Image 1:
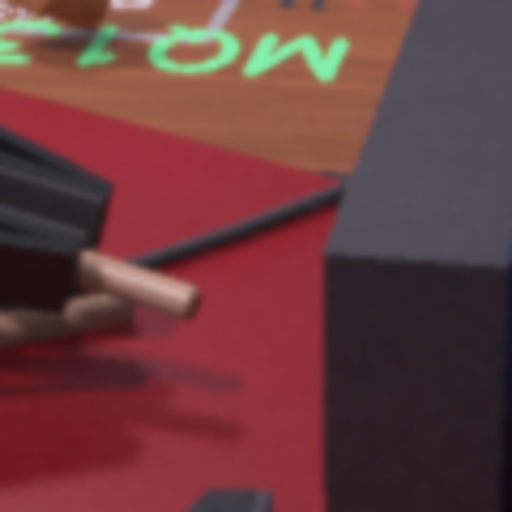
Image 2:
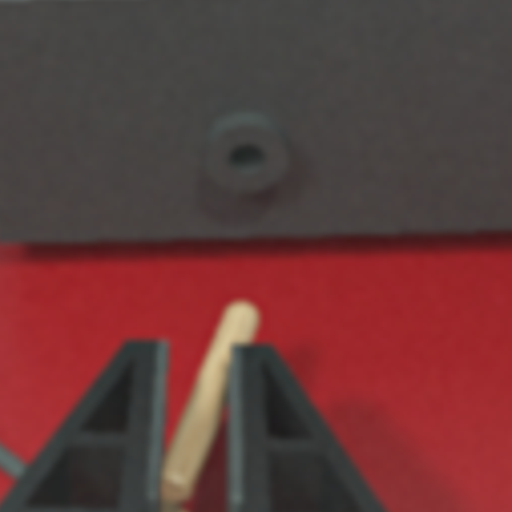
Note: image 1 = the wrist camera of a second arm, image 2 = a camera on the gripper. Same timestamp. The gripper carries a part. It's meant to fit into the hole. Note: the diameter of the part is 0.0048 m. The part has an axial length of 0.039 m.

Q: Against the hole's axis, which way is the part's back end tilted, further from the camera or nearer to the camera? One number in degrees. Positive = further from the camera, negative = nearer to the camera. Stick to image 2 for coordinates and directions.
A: -8

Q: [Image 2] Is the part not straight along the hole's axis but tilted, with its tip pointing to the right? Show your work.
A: Tip at (243, 315)
30 mm back along its center line: (189, 446)
If it were straight, that would be at (247, 472)
The difference has a component of 56.7 px to the left
At about 7.74 px/mm, that's 56.7 / 7.74 = 7.3 mm
Its back end leans asin(7.3 / 30) = 14° that way, so its tip points to the right
So: yes

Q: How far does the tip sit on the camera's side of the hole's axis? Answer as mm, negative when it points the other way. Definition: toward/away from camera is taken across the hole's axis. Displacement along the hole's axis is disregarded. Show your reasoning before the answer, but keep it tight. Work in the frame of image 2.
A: Image 2: tip at (243, 315), hole at (246, 159)
Image 1: tip at (196, 306), hole at (367, 249)
Let g be the gap along the axis, d the offset away from image 2's camera, and s the offset to the right in image 2
s ≈ -1.2 mm
In image 2 it looks 22.5 mm out along the axis: 0.6 g + 0.8 d = 22.5
In image 1 it looks 22.3 mm out along the axis: 0.99 g - 0.06 d + 0.11 s = 22.3
Solving: g = 23.3 mm, d = 10.6 mm
So: -10.6
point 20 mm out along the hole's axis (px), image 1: (216, 238)
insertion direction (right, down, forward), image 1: [1.00, 0.08, -0.04]
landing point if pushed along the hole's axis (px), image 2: (240, 214)
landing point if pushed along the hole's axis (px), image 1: (368, 318)

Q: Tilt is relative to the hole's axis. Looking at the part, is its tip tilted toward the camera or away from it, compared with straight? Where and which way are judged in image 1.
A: toward

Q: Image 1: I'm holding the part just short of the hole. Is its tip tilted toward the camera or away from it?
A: Toward the camera.

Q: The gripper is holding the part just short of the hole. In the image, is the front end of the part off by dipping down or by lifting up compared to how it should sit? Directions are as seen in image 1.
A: down

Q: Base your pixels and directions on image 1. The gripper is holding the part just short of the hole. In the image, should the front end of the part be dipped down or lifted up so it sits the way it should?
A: up
